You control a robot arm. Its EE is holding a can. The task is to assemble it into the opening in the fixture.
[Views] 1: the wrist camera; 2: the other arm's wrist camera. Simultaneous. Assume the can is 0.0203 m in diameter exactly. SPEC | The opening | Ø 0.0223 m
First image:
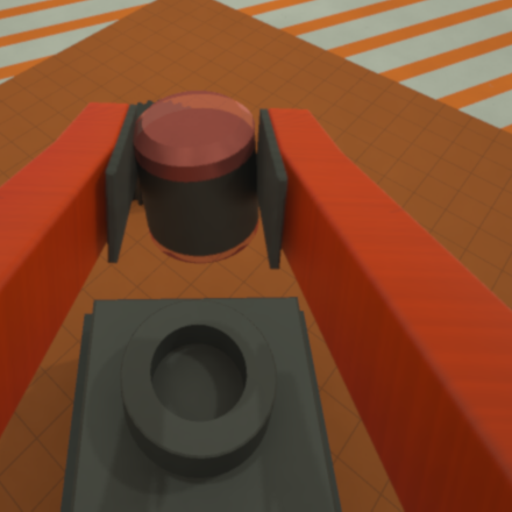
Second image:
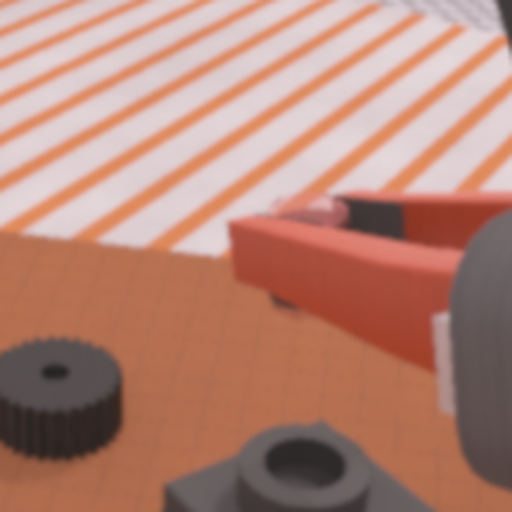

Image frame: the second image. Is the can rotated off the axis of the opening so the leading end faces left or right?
Right
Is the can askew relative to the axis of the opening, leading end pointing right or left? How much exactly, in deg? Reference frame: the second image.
Right, 10 degrees
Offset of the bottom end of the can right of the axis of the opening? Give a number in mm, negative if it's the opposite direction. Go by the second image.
-3.0
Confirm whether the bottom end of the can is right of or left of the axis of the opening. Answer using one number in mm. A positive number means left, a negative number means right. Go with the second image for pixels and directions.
3.0
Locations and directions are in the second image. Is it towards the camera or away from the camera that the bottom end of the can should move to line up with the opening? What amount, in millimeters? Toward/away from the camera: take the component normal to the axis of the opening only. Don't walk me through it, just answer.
Towards, 3.4 mm
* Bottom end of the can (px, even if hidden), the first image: (204, 228)
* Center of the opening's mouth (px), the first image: (198, 369)
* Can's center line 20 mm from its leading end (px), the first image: (194, 141)
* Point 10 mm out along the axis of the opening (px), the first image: (199, 348)
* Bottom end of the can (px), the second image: (311, 303)
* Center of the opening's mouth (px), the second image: (305, 463)
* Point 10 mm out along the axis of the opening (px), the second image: (308, 432)
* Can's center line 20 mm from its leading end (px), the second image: (305, 226)
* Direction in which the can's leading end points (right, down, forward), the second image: [0.09, 0.79, 0.61]
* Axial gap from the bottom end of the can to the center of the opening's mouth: 46.2 mm
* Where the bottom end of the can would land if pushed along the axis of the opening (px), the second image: (295, 454)
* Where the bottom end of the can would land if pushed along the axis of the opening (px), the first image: (198, 350)
